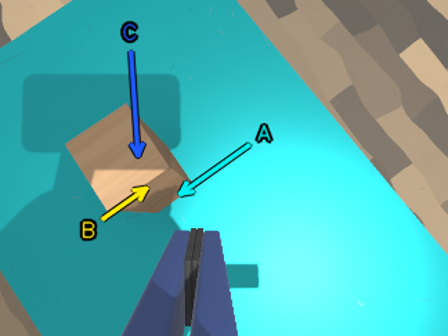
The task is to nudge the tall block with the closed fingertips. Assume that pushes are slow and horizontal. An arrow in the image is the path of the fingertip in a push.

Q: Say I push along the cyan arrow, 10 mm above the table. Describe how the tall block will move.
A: It slides, and turns clockwise by about 45° (seen from above).
